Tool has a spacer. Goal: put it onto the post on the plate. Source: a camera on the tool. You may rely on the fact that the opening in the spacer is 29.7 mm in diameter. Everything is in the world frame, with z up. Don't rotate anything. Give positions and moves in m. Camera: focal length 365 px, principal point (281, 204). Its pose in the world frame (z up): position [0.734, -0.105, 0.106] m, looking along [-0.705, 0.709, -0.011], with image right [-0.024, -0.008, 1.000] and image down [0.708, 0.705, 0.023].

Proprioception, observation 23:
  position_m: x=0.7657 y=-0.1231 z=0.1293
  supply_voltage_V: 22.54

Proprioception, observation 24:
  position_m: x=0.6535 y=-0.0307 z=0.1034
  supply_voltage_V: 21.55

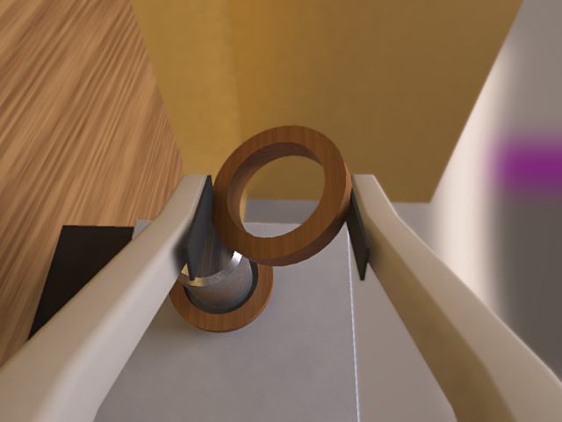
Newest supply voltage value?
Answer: 21.55 V
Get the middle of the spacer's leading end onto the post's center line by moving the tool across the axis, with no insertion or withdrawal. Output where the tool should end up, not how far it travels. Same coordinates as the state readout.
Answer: x=0.6651 y=-0.0267 z=0.0791
